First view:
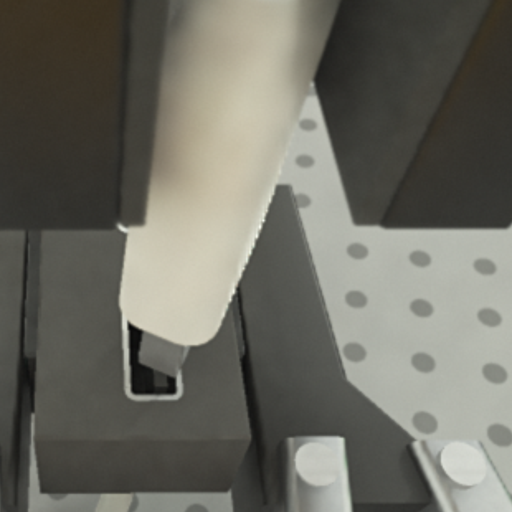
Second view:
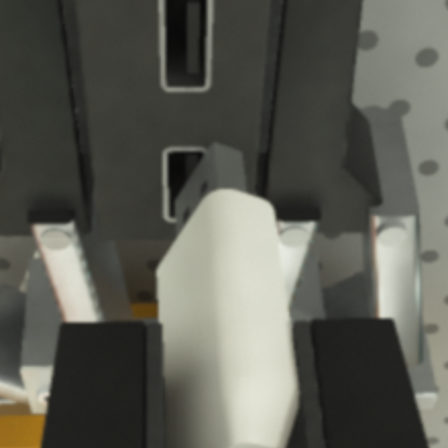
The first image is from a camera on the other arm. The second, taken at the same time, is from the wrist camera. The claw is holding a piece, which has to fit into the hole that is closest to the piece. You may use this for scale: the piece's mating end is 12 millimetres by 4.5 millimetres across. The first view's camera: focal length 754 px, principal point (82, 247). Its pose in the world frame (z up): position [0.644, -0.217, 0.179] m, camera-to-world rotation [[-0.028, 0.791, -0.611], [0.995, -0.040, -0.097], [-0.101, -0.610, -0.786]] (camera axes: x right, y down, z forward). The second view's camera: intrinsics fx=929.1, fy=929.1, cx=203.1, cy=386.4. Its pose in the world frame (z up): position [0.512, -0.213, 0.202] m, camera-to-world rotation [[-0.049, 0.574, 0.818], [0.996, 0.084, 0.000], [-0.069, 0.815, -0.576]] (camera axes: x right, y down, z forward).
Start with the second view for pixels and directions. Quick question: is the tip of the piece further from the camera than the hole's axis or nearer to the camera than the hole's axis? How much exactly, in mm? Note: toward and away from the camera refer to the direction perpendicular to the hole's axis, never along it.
nearer, 1.7 mm
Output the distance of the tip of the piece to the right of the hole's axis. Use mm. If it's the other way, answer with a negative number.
3.0
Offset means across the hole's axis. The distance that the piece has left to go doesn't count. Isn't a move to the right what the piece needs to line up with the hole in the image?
No
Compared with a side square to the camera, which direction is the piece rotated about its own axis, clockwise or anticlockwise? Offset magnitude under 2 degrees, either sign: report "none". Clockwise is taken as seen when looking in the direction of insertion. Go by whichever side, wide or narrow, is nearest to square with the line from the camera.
clockwise
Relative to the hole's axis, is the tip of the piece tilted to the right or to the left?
left
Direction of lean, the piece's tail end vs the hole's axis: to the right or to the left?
right
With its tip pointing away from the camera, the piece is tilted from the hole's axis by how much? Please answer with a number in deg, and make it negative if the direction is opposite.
0
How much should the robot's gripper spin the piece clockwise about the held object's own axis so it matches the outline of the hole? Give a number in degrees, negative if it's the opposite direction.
-26
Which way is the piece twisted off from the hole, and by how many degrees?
Clockwise, 26°
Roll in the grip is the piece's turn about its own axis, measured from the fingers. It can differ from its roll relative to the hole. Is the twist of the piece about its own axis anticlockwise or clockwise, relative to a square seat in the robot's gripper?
clockwise
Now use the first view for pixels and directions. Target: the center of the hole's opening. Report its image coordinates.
(150, 343)
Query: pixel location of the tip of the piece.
(176, 328)
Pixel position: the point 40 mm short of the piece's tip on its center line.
(250, 27)
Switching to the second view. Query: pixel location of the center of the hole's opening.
(185, 186)
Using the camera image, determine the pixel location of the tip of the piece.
(207, 177)
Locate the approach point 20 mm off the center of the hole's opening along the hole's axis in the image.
(188, 296)
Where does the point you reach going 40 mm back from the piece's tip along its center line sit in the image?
(230, 424)
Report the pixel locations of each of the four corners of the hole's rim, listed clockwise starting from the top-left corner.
(166, 150), (204, 150), (202, 218), (168, 218)
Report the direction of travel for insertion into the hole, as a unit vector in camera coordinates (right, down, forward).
[-0.03, -0.82, 0.57]
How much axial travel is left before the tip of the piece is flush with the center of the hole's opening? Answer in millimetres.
0.3 mm
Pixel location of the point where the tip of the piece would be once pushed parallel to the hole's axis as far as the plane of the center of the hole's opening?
(207, 175)
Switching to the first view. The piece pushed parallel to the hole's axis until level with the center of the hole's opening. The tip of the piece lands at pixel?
(176, 329)
